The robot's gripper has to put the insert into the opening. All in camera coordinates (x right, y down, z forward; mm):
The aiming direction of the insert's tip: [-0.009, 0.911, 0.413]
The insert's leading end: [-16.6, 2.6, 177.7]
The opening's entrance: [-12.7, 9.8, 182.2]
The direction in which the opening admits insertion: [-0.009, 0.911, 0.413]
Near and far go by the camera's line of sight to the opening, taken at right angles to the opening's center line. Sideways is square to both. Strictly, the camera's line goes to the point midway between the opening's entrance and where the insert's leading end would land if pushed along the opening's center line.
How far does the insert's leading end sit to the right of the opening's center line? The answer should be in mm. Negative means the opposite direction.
-4
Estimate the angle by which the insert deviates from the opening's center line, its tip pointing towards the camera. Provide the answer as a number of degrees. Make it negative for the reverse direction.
0.0
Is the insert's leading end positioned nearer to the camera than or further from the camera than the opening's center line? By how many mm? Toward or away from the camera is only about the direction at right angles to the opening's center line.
Nearer, 1 mm
